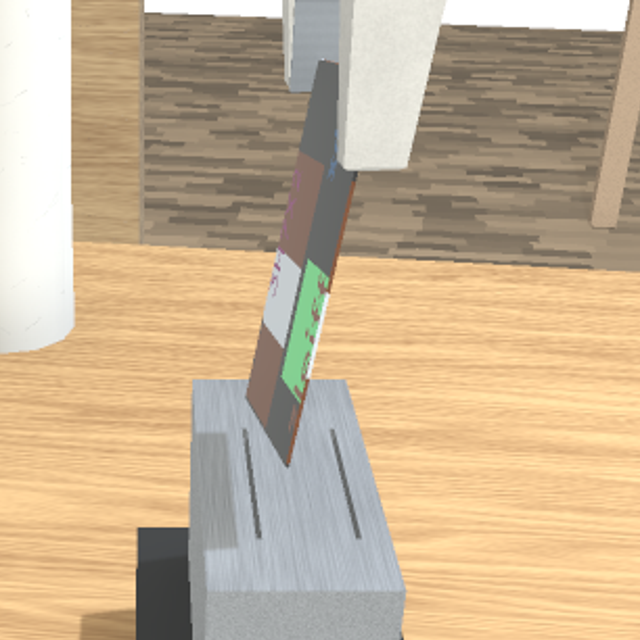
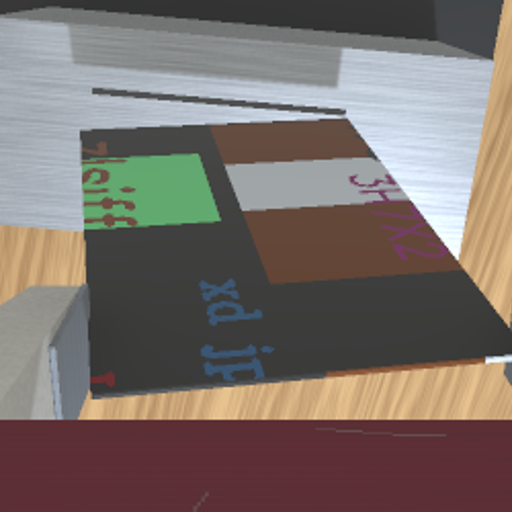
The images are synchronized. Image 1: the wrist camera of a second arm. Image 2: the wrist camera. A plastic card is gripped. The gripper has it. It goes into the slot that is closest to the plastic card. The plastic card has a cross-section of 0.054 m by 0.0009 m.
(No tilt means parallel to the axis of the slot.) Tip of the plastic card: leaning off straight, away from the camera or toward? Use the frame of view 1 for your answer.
Toward
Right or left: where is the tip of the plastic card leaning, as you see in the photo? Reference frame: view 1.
left
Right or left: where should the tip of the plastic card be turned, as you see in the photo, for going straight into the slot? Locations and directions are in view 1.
right
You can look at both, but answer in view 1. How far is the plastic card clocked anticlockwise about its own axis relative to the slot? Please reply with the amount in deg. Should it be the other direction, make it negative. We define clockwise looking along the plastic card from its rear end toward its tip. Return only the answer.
5
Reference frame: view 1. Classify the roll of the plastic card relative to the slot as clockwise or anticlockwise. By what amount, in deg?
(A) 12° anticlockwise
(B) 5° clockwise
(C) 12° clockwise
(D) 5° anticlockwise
D
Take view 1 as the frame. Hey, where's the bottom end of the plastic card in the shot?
(265, 430)
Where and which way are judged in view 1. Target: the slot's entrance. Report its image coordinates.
(251, 479)
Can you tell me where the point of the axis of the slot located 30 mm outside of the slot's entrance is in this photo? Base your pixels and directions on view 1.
(256, 371)
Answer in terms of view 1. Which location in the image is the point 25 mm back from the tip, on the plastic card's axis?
(287, 332)
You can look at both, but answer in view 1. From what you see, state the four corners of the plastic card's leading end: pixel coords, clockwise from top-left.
(245, 400), (249, 400), (287, 466), (283, 465)
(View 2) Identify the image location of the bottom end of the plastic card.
(216, 125)
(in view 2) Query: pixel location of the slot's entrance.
(219, 101)
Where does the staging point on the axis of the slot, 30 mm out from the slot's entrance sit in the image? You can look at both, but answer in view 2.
(214, 123)
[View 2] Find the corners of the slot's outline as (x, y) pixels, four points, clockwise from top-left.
(96, 87), (341, 109), (340, 115), (96, 94)
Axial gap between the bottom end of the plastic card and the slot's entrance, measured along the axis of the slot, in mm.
14 mm
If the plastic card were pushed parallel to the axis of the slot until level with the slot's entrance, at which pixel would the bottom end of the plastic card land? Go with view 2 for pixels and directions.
(218, 115)
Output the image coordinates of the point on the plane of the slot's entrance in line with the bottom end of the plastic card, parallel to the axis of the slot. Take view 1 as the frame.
(262, 479)
